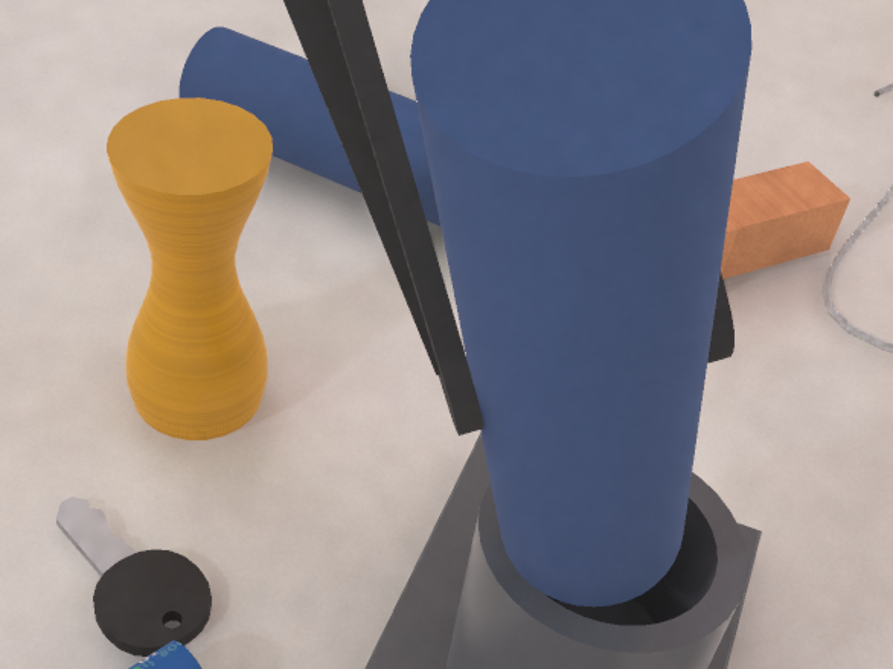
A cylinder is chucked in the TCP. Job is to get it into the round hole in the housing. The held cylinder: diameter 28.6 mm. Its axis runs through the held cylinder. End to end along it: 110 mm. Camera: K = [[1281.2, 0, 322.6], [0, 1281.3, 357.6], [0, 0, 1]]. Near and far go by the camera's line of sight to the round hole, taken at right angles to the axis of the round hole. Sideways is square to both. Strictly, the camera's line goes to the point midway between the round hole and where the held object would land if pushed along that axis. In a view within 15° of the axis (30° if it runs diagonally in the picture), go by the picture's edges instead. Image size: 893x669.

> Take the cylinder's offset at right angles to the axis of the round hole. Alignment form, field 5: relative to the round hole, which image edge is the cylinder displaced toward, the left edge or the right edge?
Left edge
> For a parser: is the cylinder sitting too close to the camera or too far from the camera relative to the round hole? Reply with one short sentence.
It is too close to the camera.
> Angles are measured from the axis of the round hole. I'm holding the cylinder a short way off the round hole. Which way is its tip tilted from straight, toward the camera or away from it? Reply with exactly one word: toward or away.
away
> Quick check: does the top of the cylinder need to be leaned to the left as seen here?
No.
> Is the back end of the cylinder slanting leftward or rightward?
It slants leftward.
